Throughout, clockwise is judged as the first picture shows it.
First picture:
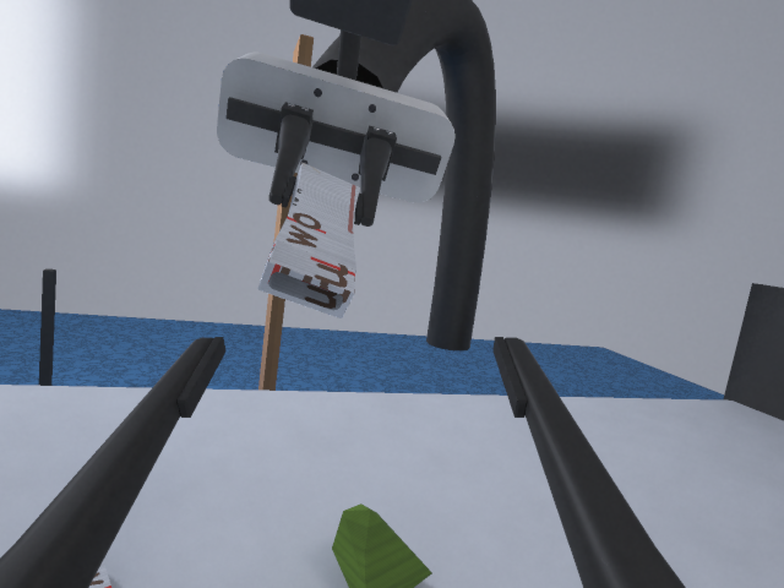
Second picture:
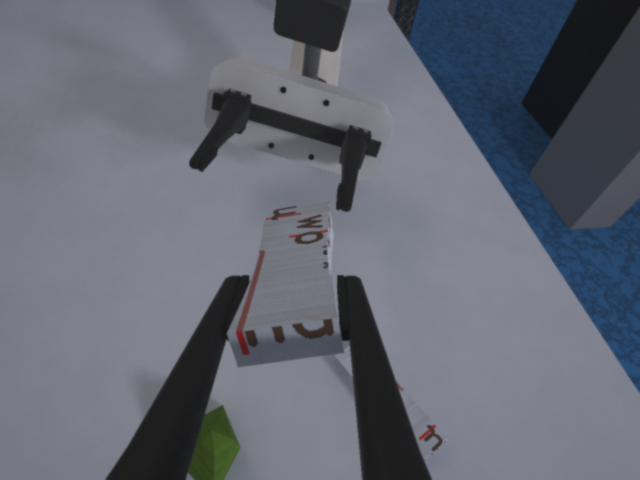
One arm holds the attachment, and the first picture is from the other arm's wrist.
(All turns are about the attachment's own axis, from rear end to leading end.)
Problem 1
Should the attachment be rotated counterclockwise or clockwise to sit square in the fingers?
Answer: counterclockwise
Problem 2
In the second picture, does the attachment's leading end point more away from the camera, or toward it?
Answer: away
